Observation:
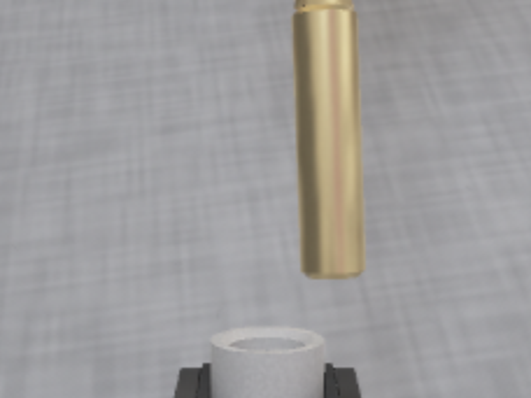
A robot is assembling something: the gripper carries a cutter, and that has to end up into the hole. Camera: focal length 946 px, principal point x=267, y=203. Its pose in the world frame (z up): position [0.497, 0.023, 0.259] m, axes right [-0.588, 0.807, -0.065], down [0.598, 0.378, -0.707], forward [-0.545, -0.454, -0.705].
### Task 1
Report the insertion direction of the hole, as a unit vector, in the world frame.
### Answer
[0.54, 0.33, -0.77]

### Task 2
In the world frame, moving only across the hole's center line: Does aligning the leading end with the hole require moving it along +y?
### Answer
no

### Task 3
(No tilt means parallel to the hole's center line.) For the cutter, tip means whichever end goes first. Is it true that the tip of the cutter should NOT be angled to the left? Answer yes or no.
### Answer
no

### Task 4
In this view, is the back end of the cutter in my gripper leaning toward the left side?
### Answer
Yes

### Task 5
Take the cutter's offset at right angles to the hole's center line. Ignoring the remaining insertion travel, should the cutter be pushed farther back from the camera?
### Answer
No.

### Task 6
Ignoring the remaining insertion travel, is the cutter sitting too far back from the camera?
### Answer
Yes.

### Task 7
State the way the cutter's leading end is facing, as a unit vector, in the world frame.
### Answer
[0.55, 0.39, -0.74]

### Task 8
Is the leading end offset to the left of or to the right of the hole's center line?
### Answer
right

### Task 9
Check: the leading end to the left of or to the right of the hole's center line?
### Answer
right

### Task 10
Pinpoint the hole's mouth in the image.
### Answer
x=267, y=339

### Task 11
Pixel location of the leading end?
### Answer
x=333, y=276

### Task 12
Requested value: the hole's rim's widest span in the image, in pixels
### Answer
78 px

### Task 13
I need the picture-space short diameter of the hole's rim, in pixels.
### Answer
19 px

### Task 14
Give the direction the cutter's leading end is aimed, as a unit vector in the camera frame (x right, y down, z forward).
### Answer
[0.04, 1.00, 0.04]

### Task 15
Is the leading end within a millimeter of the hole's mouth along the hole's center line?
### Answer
no

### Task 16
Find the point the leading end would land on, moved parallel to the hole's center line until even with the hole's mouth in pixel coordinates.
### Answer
x=333, y=319

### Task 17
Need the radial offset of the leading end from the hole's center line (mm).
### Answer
18.4 mm
